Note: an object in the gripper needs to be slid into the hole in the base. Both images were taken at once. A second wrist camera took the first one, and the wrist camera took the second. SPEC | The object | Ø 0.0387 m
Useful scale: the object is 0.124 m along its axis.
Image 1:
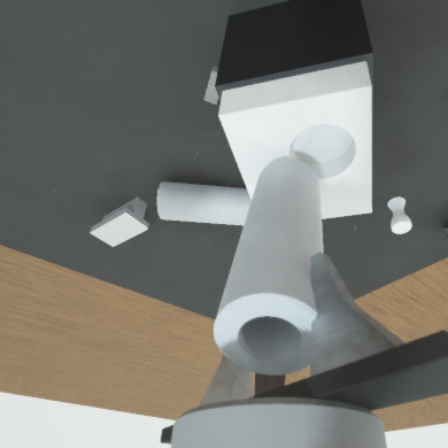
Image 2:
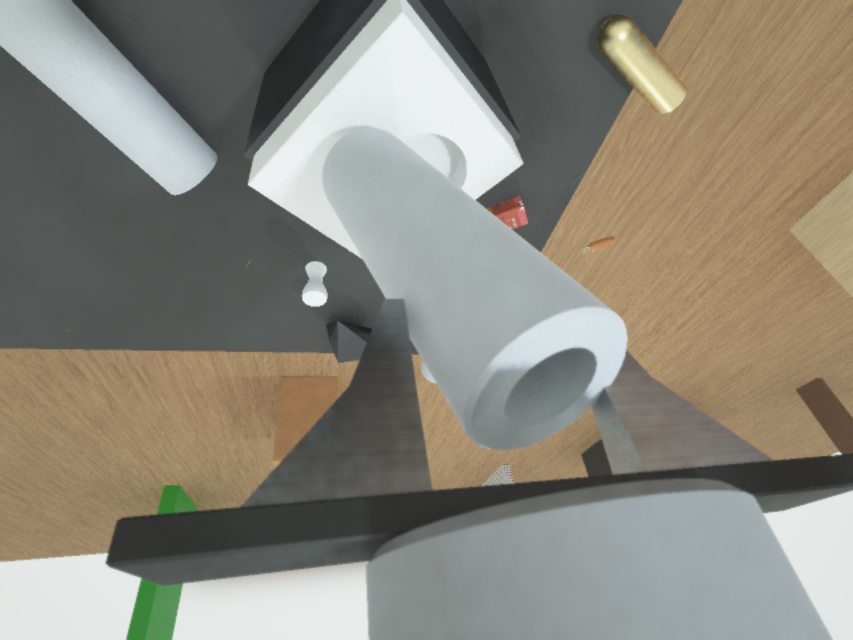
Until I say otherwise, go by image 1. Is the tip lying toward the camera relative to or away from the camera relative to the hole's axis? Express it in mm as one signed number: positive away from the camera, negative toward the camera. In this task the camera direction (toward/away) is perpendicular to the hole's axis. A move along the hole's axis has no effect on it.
15.1
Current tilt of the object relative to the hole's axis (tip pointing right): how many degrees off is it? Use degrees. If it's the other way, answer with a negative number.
1
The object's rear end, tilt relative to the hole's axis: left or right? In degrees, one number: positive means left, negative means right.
1
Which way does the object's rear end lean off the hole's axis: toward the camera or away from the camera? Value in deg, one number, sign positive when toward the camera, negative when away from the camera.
21
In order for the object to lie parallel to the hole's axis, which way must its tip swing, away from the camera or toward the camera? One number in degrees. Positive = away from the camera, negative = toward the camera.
-21
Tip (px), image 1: (288, 189)
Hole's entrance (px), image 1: (322, 153)
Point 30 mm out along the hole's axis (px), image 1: (324, 190)
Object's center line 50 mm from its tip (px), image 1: (283, 230)
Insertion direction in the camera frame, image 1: [0.02, -0.84, 0.54]
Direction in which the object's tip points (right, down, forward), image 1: [0.08, -0.59, 0.80]
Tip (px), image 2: (369, 178)
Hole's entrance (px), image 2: (424, 174)
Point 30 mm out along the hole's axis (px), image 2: (432, 218)
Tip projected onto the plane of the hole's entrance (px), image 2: (368, 160)
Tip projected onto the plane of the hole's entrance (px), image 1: (288, 175)
